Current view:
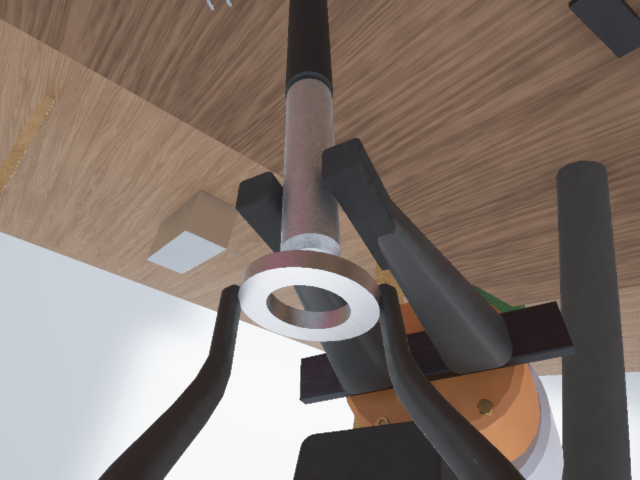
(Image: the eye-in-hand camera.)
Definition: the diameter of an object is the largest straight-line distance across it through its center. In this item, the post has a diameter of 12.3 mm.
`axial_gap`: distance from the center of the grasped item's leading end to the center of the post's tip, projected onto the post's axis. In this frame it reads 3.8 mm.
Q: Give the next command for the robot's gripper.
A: Swing the grasped item's back end 8° right, pivoting on its leading end. Shift the grasped item 5.1 mm toward the camera. Then push it straight on.
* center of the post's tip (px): [310, 260]
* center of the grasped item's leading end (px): [310, 290]
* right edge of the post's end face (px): [331, 260]
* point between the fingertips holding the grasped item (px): [309, 293]
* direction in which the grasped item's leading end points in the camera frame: [0.11, -0.78, 0.61]
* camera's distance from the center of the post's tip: 9.4 cm
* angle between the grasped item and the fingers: 17°
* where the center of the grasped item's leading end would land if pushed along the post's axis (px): [310, 275]
